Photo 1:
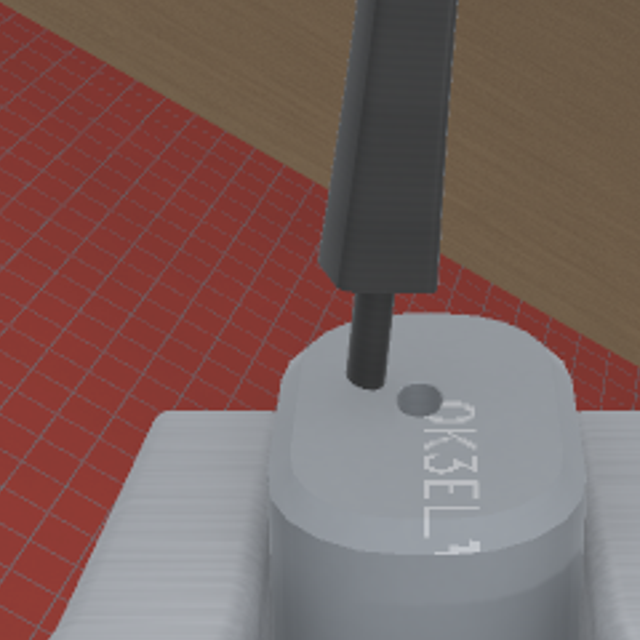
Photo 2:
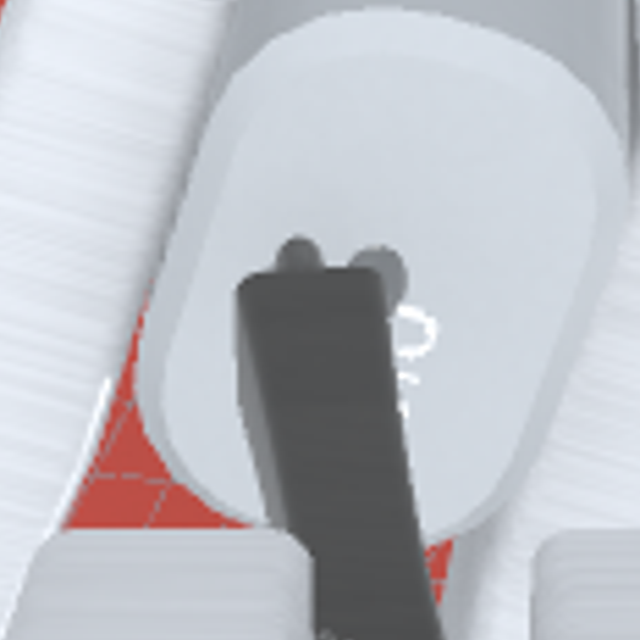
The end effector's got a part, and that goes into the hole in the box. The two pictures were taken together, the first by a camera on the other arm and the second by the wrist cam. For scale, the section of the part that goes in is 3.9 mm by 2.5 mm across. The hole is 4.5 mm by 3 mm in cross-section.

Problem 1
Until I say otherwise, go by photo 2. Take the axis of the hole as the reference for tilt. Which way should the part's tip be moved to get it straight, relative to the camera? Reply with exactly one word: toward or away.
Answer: toward
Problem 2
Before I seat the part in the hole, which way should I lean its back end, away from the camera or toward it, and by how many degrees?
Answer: Away from the camera, by 7 degrees.
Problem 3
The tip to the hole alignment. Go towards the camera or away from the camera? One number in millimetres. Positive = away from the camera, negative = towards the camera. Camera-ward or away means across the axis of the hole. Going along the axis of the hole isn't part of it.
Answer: 1
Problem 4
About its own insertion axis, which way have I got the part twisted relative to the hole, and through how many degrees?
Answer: Counterclockwise, through 17 degrees.
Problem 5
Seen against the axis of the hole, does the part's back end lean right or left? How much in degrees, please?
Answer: right, 8°
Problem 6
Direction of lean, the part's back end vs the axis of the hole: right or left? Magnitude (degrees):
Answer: right, 8°
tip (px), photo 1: [365, 379]
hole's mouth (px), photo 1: [419, 398]
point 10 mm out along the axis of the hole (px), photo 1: [419, 260]
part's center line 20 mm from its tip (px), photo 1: [398, 80]
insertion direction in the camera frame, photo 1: [0.00, 0.93, 0.36]
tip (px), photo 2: [298, 274]
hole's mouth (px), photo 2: [371, 288]
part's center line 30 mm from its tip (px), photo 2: [359, 605]
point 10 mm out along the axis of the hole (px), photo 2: [359, 407]
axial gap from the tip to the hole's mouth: 1 mm
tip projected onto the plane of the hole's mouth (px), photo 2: [300, 260]
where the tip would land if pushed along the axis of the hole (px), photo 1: [365, 395]
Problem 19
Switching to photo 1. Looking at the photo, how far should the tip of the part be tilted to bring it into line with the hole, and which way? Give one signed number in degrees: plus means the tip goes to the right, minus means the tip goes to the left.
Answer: 7°
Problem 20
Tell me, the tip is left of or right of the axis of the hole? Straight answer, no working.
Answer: left
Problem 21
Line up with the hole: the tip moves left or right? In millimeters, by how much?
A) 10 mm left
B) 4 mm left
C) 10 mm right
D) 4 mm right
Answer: D
